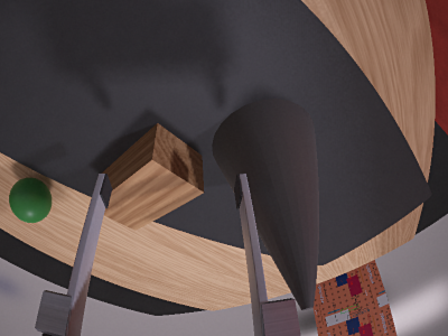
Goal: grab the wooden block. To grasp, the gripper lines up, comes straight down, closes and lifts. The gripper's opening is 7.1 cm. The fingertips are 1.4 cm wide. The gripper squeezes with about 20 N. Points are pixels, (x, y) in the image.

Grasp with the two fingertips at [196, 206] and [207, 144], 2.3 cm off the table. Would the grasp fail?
Yes.
